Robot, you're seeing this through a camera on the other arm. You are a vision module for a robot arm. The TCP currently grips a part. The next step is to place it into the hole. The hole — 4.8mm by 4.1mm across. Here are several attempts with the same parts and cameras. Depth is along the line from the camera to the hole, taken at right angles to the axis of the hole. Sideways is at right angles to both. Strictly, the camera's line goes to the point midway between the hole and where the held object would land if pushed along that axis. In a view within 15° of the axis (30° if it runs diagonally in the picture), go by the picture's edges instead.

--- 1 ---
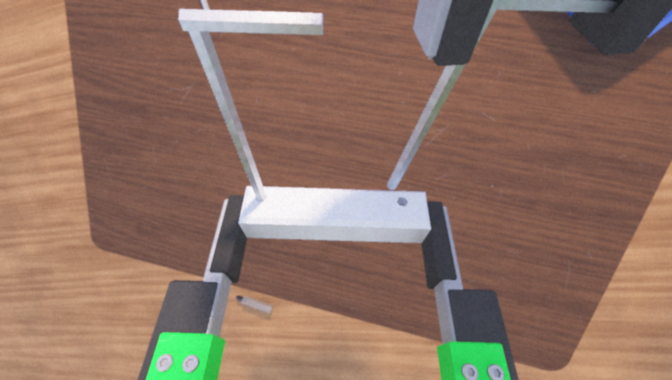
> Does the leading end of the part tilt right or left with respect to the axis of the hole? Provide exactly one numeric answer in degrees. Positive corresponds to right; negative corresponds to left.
-6
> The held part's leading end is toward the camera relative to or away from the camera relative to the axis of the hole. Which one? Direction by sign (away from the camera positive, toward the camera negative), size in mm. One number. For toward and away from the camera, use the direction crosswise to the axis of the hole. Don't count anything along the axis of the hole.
+5
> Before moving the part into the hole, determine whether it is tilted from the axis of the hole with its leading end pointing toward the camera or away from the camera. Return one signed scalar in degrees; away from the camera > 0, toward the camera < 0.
+3
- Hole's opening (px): (402, 201)
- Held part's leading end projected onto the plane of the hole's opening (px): (391, 187)

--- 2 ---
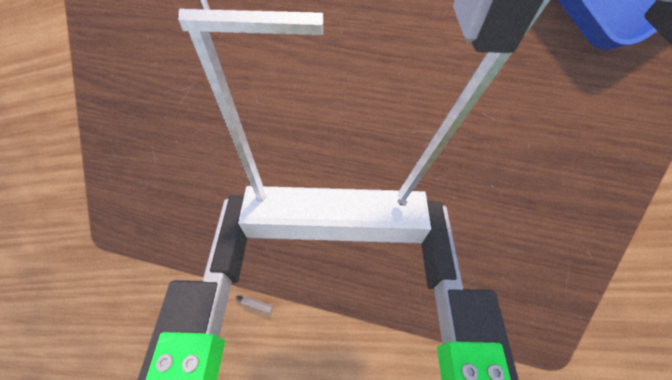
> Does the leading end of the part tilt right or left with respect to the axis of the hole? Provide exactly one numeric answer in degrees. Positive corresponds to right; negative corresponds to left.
-7
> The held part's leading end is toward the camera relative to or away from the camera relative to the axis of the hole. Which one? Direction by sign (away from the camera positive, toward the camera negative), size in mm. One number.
-3
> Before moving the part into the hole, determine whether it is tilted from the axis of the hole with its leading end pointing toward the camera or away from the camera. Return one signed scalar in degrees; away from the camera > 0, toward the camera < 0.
0
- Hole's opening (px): (402, 201)
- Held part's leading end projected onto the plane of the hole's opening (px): (397, 207)

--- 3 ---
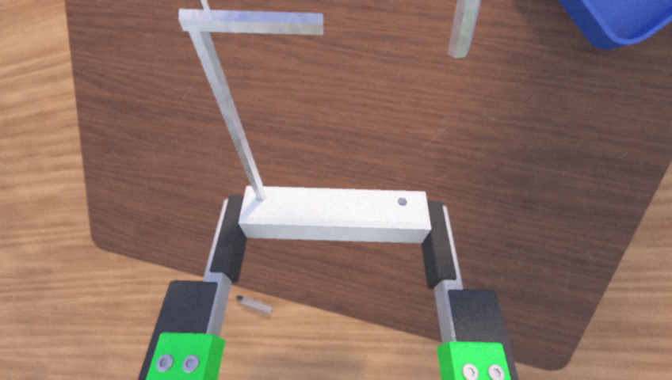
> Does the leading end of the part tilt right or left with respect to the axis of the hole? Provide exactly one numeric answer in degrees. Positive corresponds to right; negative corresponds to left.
+8
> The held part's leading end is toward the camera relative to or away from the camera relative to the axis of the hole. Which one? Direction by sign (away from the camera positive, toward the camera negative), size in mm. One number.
-2
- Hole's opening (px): (402, 201)
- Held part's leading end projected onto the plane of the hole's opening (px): (399, 203)

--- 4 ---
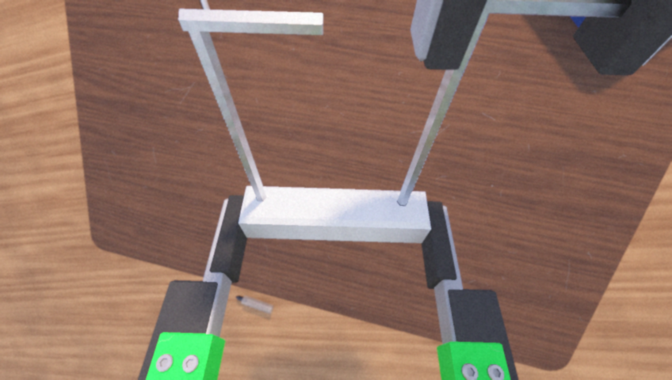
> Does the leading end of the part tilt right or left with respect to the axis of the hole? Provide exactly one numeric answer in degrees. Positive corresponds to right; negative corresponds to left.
0
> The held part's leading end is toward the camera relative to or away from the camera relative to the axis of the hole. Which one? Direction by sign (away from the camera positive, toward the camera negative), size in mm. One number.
0
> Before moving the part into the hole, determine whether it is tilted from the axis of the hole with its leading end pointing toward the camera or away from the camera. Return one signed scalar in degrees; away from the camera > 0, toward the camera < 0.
0
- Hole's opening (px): (402, 201)
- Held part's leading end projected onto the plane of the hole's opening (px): (402, 201)
